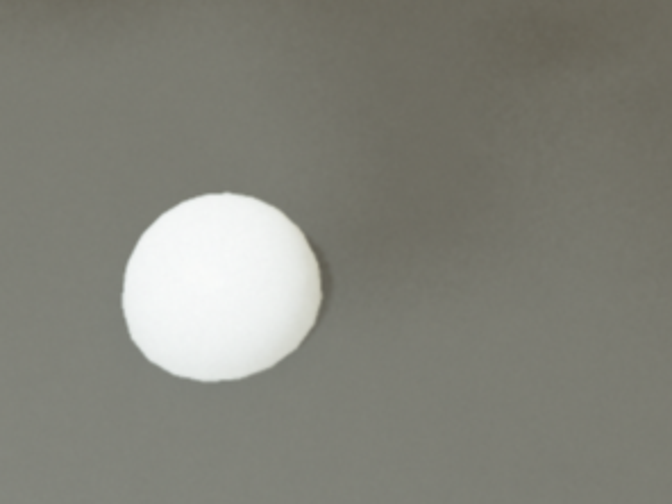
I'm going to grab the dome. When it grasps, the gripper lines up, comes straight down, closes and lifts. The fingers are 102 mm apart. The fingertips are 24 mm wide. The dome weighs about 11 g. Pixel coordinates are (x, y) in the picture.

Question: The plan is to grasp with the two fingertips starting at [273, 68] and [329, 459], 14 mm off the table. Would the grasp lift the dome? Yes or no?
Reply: No
